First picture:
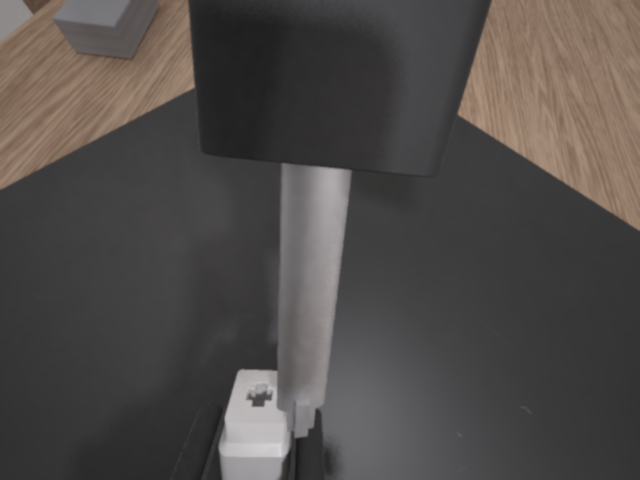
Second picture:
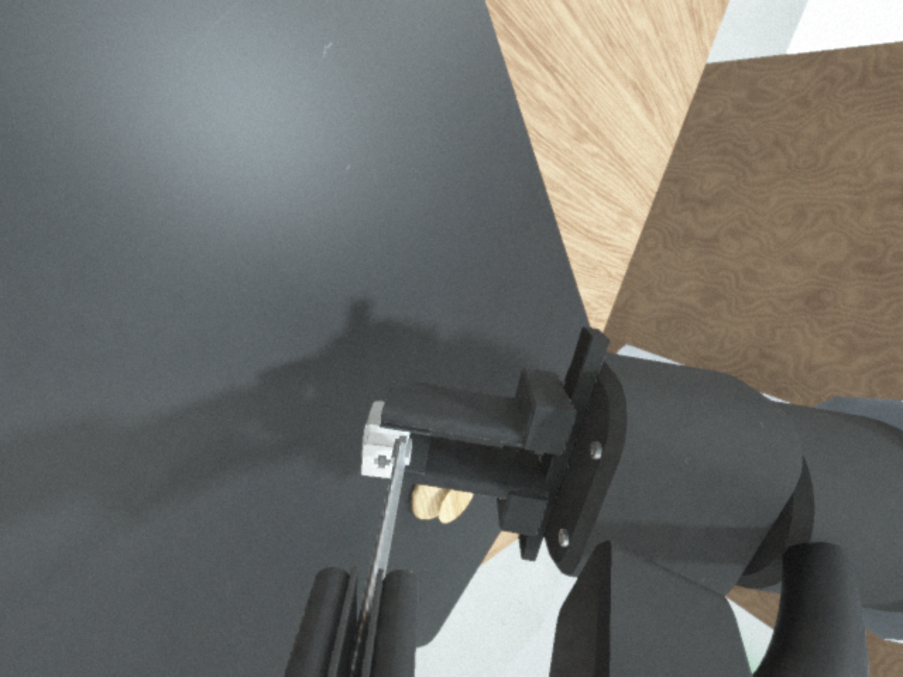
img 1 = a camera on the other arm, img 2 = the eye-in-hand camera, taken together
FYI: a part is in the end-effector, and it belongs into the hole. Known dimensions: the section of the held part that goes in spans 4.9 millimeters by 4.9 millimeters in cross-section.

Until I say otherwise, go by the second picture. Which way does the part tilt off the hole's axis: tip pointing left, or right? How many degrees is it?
Right, 1.7 degrees

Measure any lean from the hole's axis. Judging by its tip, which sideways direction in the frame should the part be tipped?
Left

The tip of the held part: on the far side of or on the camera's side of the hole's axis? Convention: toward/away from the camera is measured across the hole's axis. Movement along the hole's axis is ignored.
Camera's side

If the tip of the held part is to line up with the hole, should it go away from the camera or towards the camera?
Away

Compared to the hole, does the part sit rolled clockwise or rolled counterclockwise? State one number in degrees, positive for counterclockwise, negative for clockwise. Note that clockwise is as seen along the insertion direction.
8.3

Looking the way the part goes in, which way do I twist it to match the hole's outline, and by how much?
Clockwise, 8.3°

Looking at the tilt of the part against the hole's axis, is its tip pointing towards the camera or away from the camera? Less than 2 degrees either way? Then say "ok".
ok

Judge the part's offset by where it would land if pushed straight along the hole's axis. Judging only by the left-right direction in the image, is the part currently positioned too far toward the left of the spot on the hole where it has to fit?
No

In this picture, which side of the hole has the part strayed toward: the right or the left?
It has strayed toward the right.

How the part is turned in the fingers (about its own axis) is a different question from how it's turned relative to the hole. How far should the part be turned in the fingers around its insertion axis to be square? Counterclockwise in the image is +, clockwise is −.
-4.7°

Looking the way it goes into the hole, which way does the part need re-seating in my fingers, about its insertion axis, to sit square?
Clockwise

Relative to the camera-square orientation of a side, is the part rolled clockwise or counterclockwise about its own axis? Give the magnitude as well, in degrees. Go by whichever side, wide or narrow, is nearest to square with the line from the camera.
Counterclockwise, 11.1 degrees
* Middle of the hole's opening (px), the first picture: (259, 394)
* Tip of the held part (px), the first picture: (299, 423)
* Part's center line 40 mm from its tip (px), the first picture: (313, 222)
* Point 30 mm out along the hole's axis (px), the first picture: (260, 268)
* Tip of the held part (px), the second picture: (403, 441)
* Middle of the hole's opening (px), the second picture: (381, 461)
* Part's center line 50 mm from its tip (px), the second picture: (365, 629)
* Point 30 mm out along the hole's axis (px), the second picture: (361, 551)
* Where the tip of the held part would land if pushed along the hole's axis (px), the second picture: (403, 441)
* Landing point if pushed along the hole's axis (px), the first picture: (299, 424)

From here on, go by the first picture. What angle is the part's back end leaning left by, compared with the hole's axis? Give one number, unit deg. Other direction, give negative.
1.0
